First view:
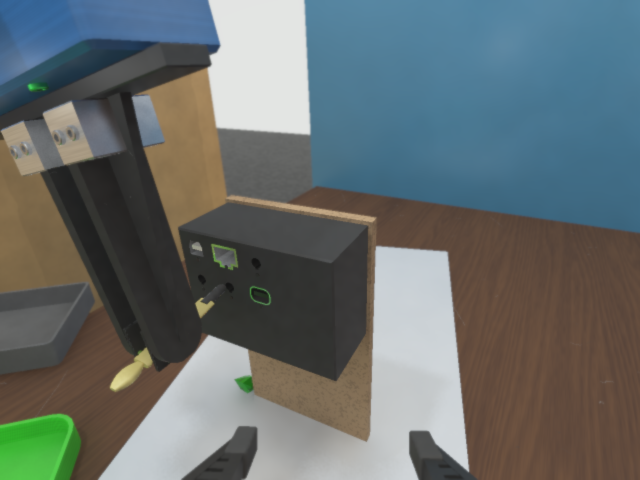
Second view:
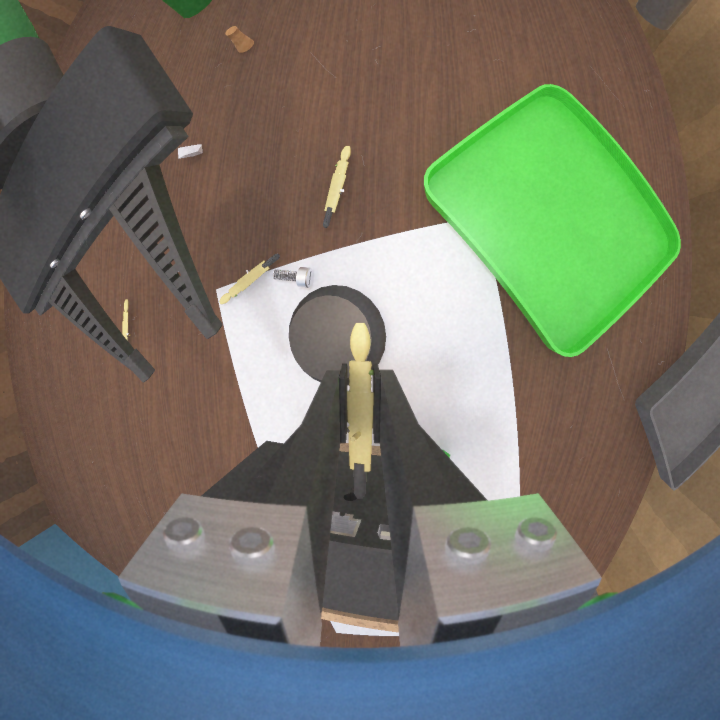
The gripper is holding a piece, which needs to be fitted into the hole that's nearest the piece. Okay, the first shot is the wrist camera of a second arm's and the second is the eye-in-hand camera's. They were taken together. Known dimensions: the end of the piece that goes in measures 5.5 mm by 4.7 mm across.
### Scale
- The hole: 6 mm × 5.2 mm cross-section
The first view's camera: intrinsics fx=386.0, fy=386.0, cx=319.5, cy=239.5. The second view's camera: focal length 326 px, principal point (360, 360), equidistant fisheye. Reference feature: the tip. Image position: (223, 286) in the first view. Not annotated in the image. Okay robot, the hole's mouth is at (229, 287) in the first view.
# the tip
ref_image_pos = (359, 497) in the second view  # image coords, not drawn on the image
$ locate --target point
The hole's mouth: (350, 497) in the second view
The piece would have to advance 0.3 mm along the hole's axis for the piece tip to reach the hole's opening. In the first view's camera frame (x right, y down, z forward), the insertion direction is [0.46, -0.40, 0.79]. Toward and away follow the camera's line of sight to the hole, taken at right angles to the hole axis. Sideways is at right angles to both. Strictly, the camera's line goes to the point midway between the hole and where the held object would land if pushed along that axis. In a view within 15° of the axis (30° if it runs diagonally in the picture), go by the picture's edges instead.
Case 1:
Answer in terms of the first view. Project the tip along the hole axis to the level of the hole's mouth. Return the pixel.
(224, 286)
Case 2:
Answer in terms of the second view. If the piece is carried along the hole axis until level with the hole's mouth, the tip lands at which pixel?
(359, 497)
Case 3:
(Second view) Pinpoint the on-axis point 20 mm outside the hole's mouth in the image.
(350, 452)
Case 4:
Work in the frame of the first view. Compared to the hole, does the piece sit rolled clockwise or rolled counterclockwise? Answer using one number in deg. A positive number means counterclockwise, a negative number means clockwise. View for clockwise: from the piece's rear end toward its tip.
-7
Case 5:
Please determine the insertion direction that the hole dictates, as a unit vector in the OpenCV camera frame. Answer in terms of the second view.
[-0.01, 0.98, 0.19]
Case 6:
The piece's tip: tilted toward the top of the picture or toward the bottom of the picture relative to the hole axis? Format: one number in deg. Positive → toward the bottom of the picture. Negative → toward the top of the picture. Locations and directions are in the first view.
-5
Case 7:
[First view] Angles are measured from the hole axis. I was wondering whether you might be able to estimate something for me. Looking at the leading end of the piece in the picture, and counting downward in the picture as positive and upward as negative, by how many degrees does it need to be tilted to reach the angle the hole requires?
+5°
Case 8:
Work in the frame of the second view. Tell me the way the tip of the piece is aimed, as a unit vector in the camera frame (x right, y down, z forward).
[0.00, 1.00, 0.10]
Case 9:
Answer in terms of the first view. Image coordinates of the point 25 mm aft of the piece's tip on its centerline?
(189, 318)
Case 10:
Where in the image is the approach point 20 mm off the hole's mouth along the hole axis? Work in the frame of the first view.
(201, 308)
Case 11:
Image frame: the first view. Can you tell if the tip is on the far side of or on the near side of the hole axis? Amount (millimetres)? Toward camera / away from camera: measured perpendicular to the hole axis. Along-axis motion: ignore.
Far side, 3.1 mm
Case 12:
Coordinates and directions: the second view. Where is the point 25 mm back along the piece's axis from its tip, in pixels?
(360, 437)
